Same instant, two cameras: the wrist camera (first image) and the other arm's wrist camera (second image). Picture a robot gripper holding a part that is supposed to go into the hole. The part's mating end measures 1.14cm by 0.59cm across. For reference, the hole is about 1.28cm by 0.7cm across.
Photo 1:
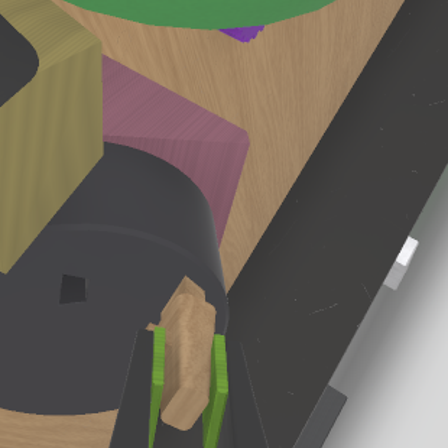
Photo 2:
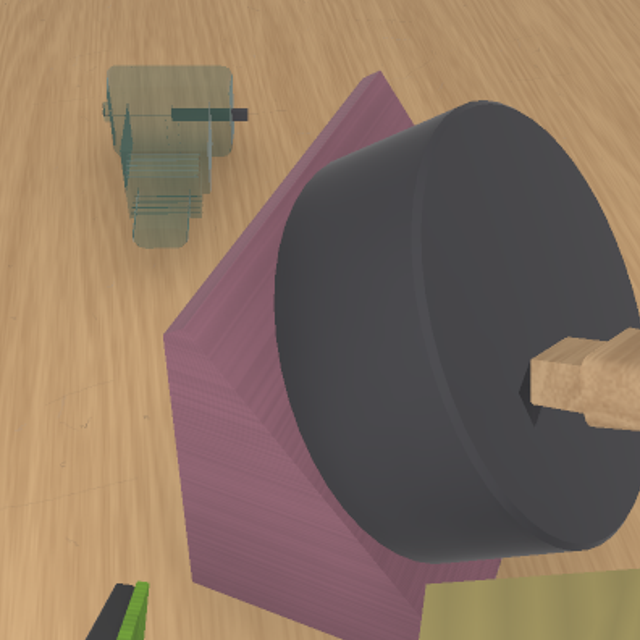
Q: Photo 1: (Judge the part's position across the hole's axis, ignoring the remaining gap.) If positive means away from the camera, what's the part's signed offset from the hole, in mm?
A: -22 mm

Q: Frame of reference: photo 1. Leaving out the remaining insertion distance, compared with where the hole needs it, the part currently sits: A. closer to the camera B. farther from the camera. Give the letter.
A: A

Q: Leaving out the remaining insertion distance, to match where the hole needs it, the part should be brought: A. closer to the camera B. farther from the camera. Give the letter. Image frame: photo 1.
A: B

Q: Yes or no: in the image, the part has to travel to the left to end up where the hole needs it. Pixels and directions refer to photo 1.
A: Yes

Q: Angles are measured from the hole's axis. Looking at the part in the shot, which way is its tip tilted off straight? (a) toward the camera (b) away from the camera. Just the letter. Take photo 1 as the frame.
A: b

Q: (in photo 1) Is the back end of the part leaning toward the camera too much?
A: Yes

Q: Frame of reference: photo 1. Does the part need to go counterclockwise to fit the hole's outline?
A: Yes

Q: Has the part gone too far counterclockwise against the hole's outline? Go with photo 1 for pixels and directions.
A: No

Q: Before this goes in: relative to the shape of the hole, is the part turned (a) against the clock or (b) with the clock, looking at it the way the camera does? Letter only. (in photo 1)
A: b

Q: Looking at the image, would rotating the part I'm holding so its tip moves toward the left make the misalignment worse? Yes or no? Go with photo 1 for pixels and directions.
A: No

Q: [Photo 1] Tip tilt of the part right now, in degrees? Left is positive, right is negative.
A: -5°

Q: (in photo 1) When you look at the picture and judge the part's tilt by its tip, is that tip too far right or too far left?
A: The tip is too far right.
